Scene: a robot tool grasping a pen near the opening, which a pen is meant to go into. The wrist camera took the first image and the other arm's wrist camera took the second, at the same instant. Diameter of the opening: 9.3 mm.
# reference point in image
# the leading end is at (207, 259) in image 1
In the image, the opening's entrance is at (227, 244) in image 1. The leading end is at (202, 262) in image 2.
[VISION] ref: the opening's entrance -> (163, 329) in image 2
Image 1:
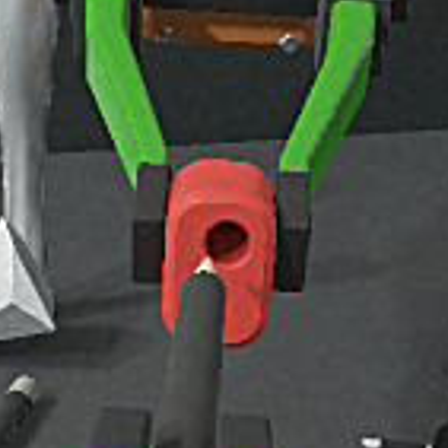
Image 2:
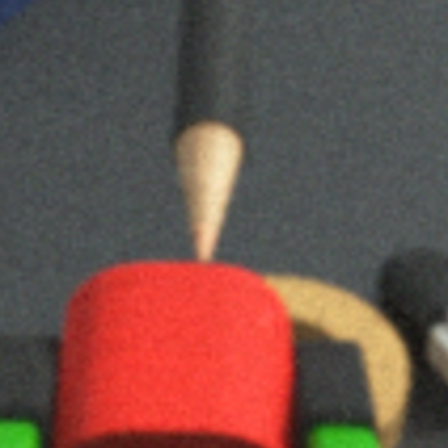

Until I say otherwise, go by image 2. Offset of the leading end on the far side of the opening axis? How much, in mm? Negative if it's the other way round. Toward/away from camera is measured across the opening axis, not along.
-0.1
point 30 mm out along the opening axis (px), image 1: (227, 295)
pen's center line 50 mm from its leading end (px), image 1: (196, 354)
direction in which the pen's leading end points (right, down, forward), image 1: [0.04, -0.47, 0.88]
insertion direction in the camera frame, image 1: [0.02, -0.48, 0.87]
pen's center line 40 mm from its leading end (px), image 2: (213, 49)
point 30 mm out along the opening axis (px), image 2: (170, 154)
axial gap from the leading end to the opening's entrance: 10.8 mm
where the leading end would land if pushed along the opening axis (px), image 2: (201, 329)
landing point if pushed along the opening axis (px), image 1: (208, 242)

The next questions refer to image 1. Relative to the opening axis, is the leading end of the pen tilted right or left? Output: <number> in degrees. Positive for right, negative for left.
1.3
